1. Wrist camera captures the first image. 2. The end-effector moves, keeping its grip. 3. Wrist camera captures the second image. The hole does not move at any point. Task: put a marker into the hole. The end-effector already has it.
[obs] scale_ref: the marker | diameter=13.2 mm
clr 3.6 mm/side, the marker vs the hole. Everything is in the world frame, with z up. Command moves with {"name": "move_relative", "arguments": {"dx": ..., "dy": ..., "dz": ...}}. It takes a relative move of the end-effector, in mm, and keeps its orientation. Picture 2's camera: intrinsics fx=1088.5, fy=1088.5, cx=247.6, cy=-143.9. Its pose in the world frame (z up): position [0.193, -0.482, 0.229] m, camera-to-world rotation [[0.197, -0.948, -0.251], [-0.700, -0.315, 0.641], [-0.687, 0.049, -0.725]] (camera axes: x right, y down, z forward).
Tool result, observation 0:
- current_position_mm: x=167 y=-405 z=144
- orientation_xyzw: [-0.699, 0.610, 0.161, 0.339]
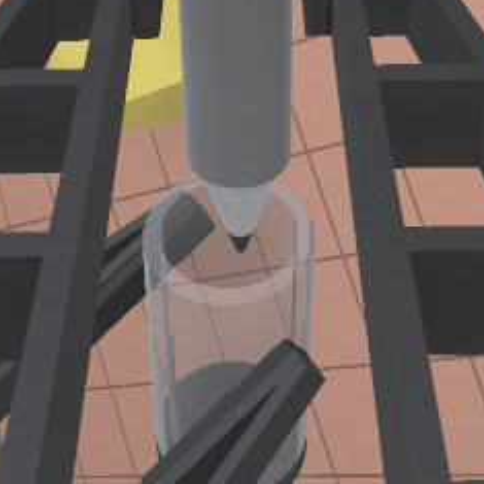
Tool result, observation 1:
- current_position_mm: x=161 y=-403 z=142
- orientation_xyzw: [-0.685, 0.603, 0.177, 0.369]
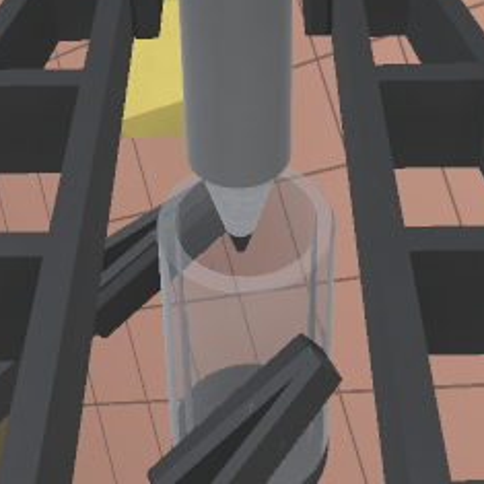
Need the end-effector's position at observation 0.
x=167 y=-405 z=144
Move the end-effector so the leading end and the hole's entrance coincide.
{"name": "move_relative", "arguments": {"dx": -3, "dy": 7, "dz": -9}}
